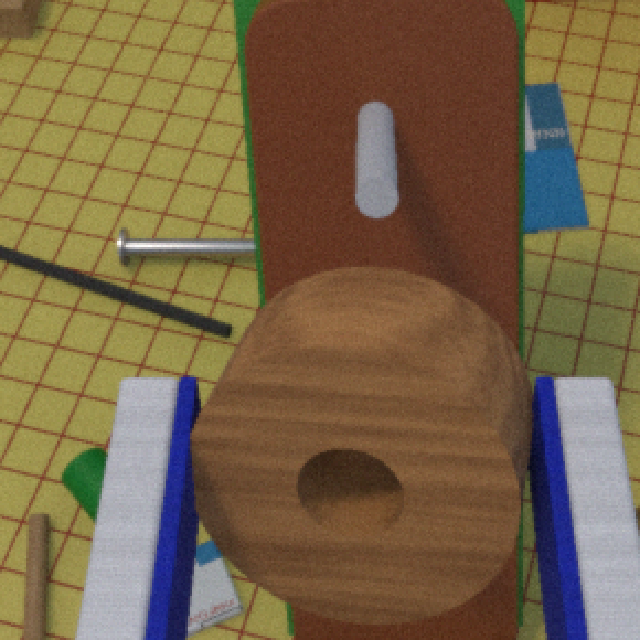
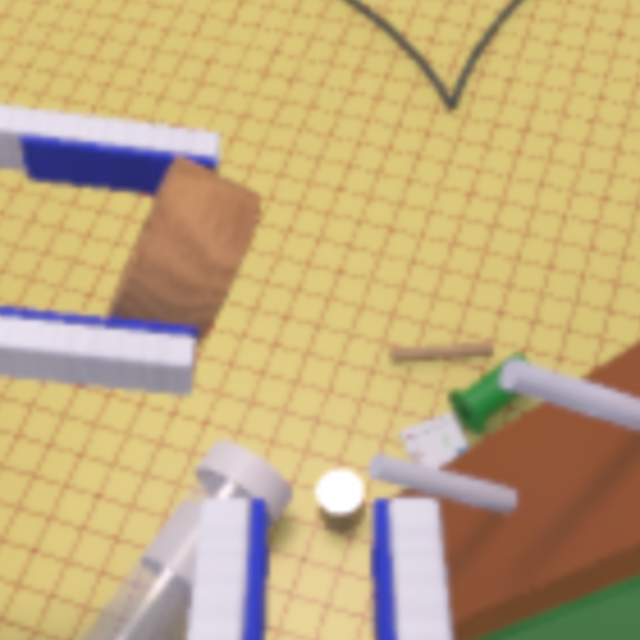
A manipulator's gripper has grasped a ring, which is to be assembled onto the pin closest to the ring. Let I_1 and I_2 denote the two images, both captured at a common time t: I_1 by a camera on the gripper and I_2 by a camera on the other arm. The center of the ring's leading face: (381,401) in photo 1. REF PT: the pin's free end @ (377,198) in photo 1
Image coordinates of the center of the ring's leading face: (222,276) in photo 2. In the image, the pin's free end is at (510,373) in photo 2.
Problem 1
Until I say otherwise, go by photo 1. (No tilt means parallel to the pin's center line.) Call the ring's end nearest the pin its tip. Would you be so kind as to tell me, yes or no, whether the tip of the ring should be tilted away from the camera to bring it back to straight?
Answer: Yes
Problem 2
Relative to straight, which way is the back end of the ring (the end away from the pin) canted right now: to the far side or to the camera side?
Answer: Far side
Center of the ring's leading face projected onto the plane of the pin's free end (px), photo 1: (376,188)
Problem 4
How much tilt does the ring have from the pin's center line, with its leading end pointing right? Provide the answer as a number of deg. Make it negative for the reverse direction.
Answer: +11
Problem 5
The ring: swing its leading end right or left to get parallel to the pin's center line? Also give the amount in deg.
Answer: 11° left
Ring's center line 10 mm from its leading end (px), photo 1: (364,451)
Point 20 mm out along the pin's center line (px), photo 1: (378,244)
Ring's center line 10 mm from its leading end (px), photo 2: (176,255)
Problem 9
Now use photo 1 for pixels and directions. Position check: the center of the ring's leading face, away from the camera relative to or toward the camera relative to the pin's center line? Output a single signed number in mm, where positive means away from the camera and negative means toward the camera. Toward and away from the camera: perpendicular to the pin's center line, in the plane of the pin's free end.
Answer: -1.8
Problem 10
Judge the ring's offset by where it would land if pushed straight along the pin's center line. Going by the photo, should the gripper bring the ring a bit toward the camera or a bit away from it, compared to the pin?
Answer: A bit away from the camera, 1.8 mm.
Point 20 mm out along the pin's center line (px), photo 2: (436,350)
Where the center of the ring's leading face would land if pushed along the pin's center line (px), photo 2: (514,370)
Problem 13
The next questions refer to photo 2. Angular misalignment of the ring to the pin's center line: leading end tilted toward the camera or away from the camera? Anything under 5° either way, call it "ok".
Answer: Toward
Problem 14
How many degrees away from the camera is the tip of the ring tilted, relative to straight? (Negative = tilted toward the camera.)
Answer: -10°
